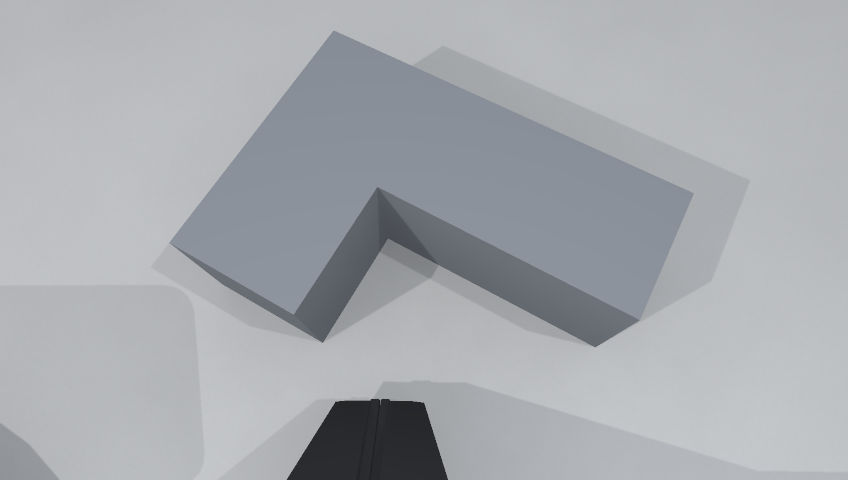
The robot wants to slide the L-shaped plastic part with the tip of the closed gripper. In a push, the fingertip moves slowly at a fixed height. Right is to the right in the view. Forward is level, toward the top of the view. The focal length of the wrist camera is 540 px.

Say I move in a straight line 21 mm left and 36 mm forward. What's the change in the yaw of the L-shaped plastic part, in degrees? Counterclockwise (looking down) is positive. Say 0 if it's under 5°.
-28

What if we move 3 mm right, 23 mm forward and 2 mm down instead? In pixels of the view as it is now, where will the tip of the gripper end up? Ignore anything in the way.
(400, 300)

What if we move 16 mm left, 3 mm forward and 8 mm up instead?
(290, 395)

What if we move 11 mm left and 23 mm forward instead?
(332, 302)

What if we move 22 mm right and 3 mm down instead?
(490, 413)

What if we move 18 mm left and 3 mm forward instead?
(293, 397)
